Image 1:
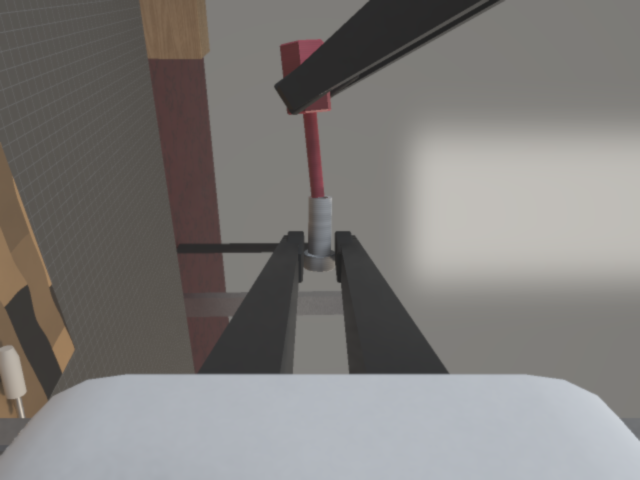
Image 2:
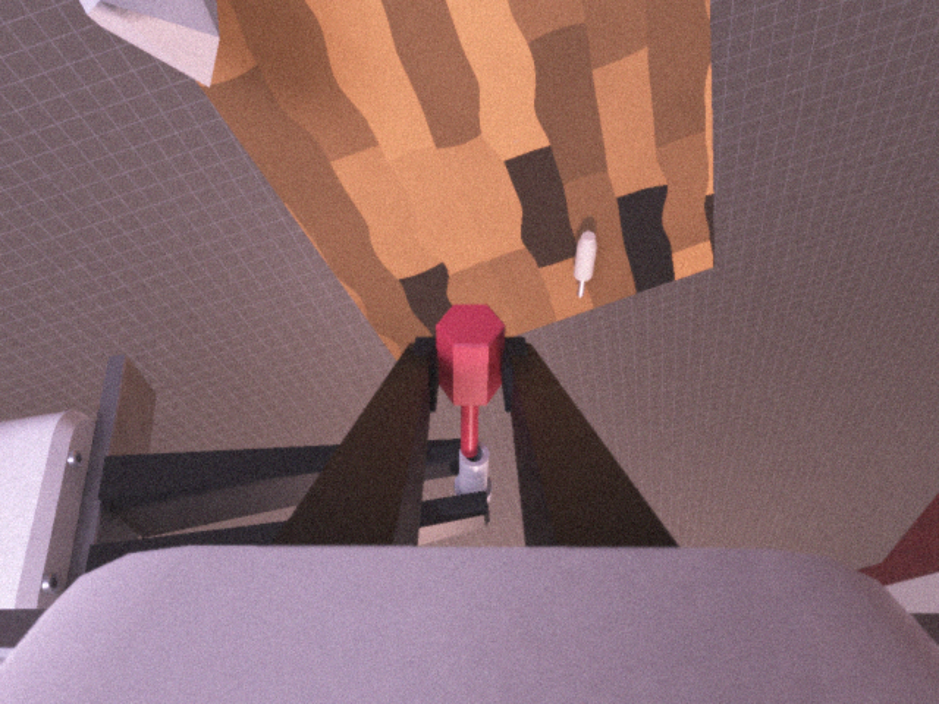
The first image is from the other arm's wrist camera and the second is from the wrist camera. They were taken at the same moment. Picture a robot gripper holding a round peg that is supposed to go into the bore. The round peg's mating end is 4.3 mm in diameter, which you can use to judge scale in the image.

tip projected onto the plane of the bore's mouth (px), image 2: (469, 451)
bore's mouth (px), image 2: (474, 453)
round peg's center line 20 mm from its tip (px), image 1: (311, 133)

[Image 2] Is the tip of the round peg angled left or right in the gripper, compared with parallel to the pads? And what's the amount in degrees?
0°
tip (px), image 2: (469, 450)
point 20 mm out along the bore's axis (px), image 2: (475, 412)

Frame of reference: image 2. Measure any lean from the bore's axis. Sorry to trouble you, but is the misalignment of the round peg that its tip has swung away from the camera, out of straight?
No

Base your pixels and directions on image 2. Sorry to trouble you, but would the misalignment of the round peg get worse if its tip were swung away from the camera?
No
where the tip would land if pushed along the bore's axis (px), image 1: (317, 197)
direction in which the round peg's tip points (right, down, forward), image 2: [0.00, 0.67, 0.74]

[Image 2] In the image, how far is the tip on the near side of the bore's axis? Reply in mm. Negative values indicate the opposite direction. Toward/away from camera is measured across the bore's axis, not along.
-0.6
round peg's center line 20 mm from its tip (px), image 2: (469, 402)
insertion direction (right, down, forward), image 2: [0.00, 0.58, 0.81]

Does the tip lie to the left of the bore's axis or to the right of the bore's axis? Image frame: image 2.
left
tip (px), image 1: (317, 196)
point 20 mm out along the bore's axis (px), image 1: (321, 134)
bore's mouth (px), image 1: (320, 197)

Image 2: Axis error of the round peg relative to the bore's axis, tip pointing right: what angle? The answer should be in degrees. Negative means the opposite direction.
0

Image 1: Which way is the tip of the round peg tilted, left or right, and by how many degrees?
Right, 6 degrees

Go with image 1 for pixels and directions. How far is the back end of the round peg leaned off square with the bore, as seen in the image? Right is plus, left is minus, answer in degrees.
-6°
